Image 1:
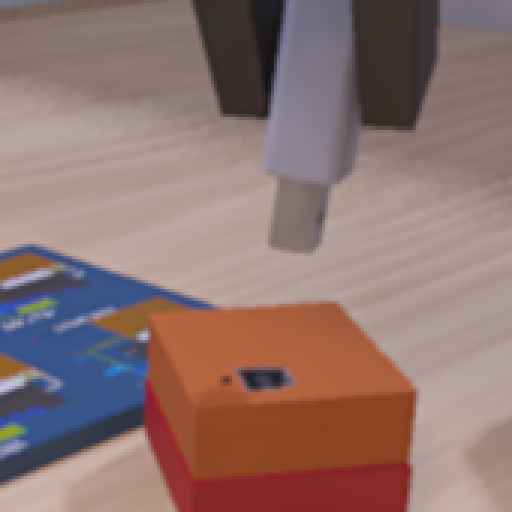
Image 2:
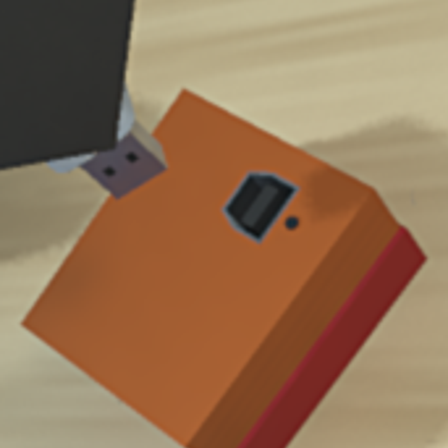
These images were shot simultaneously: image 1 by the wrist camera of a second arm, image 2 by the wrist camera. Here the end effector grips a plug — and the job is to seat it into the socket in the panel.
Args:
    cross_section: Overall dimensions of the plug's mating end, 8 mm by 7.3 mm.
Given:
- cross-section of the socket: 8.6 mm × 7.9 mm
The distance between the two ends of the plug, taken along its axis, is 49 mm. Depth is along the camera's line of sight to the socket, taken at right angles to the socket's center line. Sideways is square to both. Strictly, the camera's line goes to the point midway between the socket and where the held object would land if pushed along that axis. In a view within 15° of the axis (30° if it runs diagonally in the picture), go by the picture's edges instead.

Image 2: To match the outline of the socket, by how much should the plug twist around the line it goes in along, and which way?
Anticlockwise, 33°.
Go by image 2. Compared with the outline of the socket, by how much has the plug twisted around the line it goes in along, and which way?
Clockwise, 33°.
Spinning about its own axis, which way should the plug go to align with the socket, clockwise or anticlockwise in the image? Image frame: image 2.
It should go anticlockwise.
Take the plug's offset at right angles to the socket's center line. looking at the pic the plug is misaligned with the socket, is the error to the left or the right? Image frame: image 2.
to the left
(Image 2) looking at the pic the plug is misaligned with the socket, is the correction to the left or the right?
to the right
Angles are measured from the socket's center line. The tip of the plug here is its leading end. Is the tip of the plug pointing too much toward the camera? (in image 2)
Yes
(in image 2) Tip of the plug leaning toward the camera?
Yes
